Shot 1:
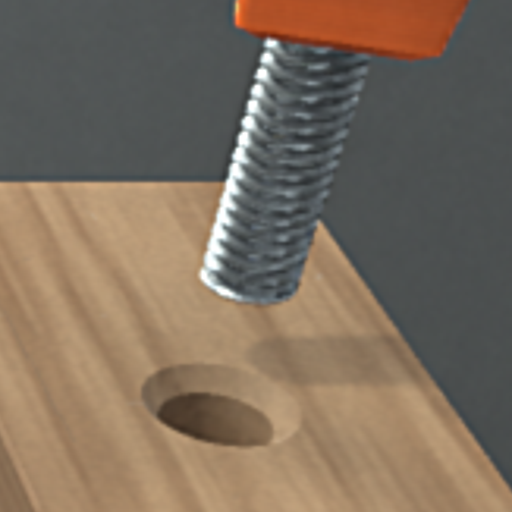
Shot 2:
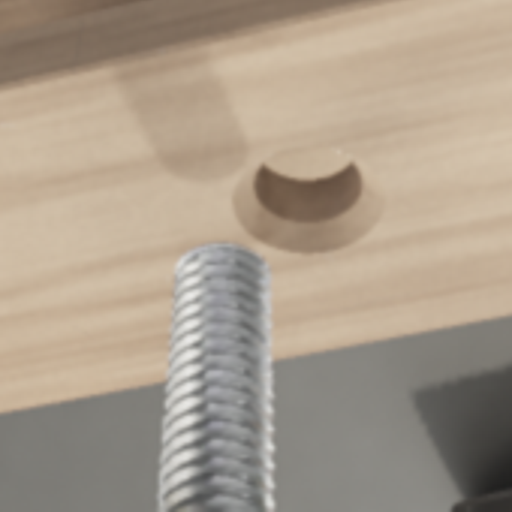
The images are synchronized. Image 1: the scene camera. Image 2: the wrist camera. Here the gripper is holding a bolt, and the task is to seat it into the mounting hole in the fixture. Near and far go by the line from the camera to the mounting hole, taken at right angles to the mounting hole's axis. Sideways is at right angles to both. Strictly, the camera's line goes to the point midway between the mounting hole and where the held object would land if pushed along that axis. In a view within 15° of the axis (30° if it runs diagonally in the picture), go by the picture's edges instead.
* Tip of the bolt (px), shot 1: (248, 283)
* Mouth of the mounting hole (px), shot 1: (221, 404)
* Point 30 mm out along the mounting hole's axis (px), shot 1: (329, 48)
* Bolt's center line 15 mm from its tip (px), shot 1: (300, 108)
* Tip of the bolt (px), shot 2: (223, 272)
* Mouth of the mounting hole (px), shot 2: (308, 201)
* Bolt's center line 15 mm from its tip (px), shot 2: (216, 455)
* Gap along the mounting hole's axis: 7.3 mm
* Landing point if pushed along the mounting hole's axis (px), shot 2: (225, 198)
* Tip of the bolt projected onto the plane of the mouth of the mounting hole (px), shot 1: (224, 362)
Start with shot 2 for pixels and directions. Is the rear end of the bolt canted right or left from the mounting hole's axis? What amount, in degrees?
0°
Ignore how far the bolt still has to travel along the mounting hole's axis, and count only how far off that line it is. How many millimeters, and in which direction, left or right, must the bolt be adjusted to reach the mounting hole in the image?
7.0 mm, right
